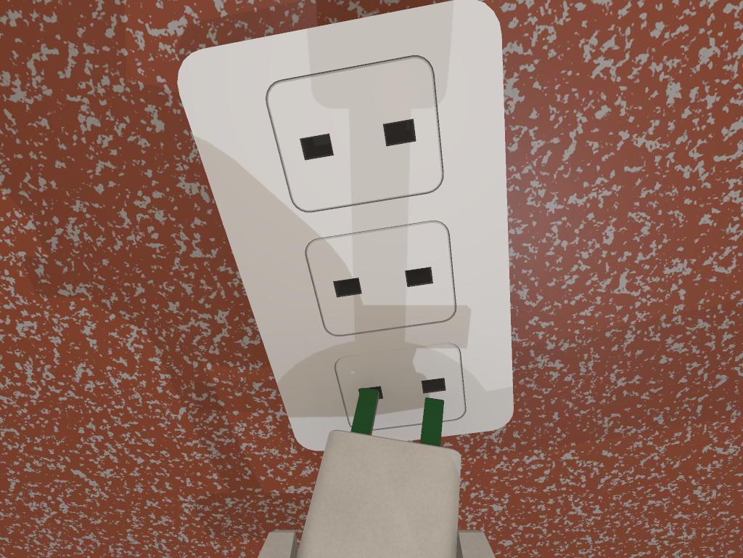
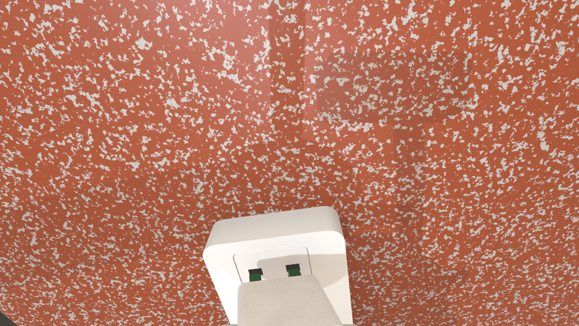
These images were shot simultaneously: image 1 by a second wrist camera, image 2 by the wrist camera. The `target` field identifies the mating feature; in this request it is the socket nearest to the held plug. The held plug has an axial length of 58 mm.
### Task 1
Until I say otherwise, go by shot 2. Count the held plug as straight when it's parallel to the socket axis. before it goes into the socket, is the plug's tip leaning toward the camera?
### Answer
no
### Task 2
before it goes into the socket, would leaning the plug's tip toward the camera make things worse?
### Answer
no
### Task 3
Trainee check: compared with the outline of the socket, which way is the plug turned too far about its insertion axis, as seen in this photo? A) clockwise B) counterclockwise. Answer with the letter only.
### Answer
A
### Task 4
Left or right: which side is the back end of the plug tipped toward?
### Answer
Right
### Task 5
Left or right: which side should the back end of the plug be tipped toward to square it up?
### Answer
Left
